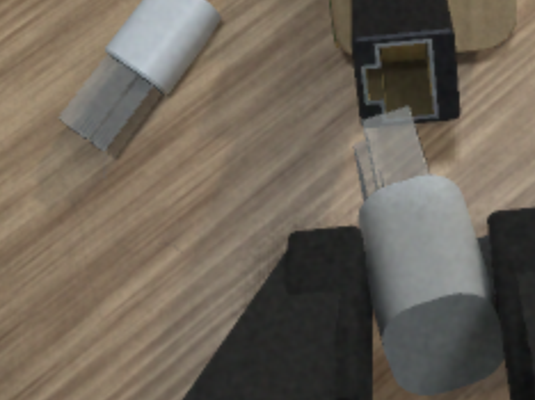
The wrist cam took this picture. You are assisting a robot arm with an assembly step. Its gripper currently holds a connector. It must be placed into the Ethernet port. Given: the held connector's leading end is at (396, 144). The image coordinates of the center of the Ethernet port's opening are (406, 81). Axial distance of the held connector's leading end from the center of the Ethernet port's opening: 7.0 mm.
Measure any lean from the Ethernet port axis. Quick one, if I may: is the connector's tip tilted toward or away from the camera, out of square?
Toward
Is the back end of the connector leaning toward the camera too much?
No
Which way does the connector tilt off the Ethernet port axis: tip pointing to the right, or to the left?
left
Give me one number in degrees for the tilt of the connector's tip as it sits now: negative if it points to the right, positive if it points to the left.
+6°
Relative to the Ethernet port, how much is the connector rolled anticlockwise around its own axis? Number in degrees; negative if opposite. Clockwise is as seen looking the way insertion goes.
+10
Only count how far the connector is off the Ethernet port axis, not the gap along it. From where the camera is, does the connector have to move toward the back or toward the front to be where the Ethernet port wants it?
front
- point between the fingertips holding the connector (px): (428, 258)
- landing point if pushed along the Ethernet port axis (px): (393, 115)
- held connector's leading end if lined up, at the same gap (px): (409, 109)
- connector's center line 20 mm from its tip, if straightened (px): (403, 248)
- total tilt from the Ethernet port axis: 6°
